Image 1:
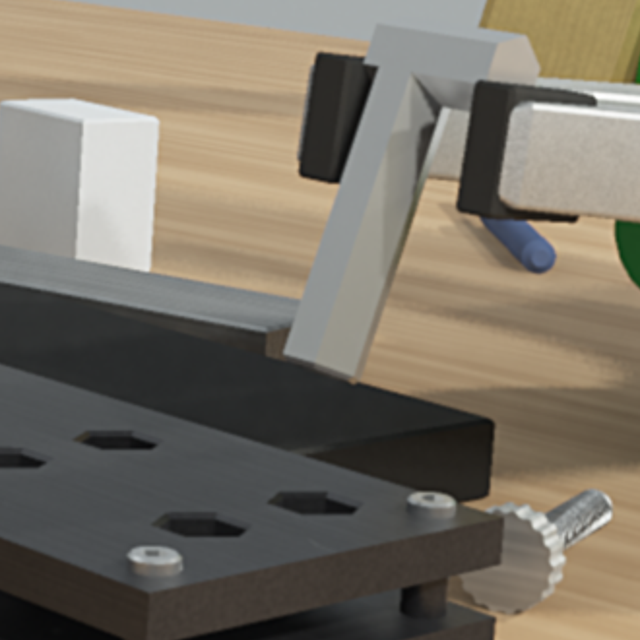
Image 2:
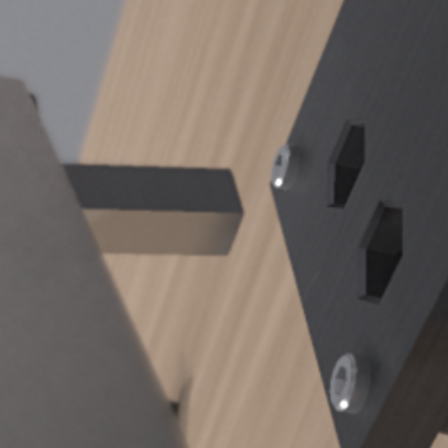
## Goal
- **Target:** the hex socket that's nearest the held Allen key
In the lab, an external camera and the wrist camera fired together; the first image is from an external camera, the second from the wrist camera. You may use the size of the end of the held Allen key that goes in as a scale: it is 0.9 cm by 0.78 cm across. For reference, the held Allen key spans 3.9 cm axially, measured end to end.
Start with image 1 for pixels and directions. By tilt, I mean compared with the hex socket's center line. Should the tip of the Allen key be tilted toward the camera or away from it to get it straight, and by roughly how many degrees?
Away from the camera, 15.1°
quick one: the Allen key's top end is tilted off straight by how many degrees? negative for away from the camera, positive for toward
-15.1°
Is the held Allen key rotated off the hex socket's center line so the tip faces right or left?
left
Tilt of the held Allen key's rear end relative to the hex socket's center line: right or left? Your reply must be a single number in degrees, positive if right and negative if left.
14.3
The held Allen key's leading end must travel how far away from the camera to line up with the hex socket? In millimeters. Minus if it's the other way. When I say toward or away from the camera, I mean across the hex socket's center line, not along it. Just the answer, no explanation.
0
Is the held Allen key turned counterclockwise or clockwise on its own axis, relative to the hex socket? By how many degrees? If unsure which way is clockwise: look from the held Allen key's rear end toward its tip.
counterclockwise, 1.6 deg
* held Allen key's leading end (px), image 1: (320, 372)
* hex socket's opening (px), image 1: (315, 502)
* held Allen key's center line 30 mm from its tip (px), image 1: (410, 102)
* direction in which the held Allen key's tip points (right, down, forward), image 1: [-0.32, 0.94, -0.11]
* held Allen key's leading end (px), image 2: (220, 211)
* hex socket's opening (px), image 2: (379, 251)
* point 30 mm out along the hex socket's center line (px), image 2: (46, 176)
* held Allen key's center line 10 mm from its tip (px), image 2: (118, 208)
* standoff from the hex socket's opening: 14 mm
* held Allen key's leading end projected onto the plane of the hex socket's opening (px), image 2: (377, 246)
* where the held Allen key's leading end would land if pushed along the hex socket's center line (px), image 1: (310, 503)
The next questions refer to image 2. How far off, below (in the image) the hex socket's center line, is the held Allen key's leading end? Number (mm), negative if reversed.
0
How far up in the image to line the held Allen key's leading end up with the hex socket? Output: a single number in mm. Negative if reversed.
0
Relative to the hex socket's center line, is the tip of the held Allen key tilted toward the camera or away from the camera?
away
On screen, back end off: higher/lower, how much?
Lower, 10.1°
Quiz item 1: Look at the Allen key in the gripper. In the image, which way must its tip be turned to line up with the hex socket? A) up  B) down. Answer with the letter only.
B
